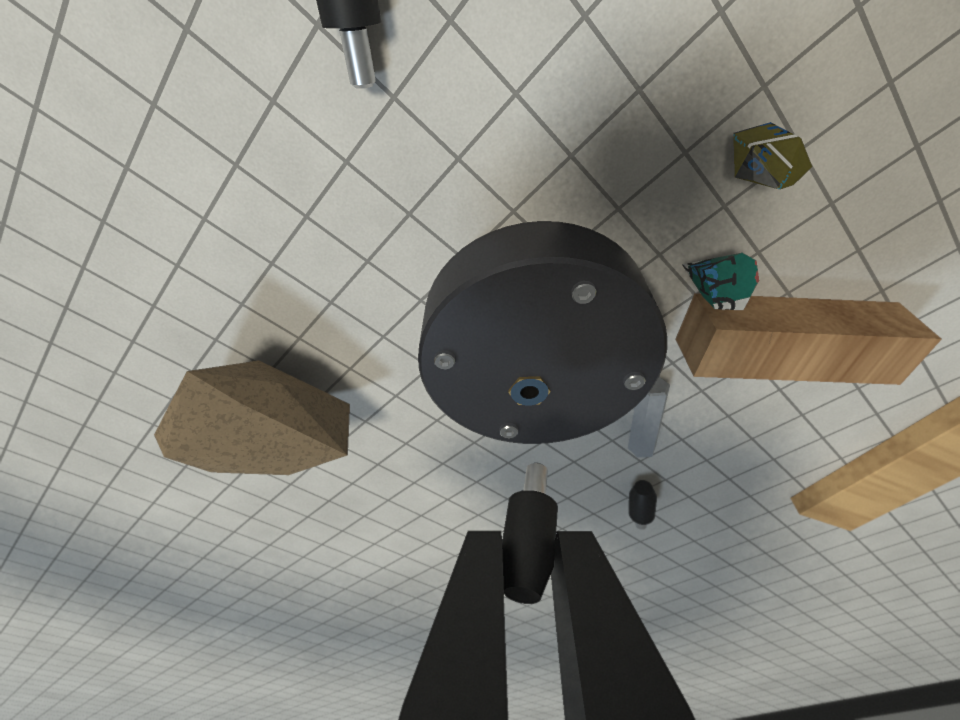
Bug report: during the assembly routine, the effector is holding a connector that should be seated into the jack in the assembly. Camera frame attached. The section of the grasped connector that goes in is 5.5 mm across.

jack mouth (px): [529, 392]
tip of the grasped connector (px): [537, 467]
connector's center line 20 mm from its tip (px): [528, 540]
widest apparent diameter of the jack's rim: 19 px
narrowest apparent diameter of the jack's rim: 13 px
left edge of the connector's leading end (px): [530, 466]
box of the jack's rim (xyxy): [520, 385, 539, 398]
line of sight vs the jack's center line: 46°
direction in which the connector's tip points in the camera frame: [0.19, -0.65, 0.74]
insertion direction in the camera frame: [0.00, -0.66, 0.75]
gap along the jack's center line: 0.028 m
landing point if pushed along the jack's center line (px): [529, 390]
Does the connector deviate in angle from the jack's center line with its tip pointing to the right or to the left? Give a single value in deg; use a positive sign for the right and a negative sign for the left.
10
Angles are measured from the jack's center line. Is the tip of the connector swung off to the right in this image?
Yes.
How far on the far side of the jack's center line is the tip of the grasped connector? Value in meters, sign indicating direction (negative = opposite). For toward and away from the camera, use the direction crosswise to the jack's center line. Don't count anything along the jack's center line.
-0.001
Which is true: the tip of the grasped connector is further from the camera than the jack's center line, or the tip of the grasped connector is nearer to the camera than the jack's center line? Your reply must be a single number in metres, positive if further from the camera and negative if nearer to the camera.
-0.001
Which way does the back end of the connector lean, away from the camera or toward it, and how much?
Toward the camera, 2 degrees.
